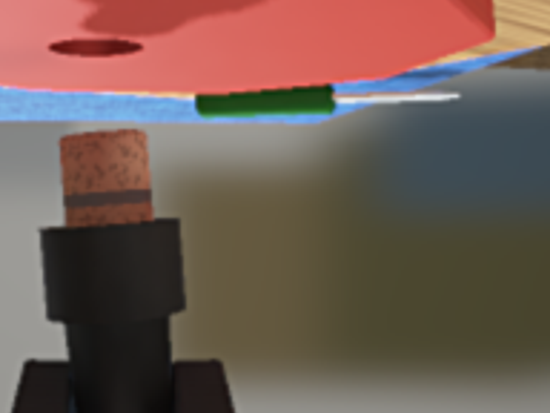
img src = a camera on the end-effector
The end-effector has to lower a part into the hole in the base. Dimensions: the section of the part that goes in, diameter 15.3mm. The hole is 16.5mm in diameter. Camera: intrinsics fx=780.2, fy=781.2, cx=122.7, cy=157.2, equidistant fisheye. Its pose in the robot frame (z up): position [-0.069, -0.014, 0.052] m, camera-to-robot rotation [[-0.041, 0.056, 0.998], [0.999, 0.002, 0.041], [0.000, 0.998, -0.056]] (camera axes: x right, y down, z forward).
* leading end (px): [102, 134]
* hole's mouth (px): [96, 48]
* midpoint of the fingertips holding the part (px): [123, 387]
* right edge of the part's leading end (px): [144, 131]
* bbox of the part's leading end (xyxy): [61, 129, 143, 139]
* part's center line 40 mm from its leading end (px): [120, 362]
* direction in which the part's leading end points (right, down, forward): [-0.08, -1.00, 0.06]
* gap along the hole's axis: 14.9 mm
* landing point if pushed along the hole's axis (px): [102, 50]
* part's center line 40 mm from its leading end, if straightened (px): [102, 363]
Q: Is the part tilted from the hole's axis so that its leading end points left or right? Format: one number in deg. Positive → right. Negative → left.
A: -4.4
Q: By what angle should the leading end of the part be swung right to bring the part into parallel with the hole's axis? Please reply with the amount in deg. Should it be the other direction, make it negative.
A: 4.4
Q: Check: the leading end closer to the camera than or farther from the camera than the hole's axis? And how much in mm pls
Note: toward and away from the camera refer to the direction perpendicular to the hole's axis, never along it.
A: Hard to tell from this view: somewhere between 6.0 mm closer and 5.0 mm farther. I'd look again from closer, or from another side.
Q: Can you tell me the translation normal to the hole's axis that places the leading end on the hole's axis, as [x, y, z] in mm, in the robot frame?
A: [-1.6, -1.2, 0.0]
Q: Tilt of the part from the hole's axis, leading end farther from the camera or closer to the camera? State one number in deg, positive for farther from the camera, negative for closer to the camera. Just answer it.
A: 0.4
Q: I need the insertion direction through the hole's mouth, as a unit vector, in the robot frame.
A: [0.00, 0.00, -1.00]
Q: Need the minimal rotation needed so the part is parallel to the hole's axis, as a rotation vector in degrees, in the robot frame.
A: [4, 0, 0]
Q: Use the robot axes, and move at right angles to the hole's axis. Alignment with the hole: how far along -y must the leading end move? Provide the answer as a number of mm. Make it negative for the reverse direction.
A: 1.2
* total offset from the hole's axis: 2.0 mm
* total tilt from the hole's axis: 4.4°
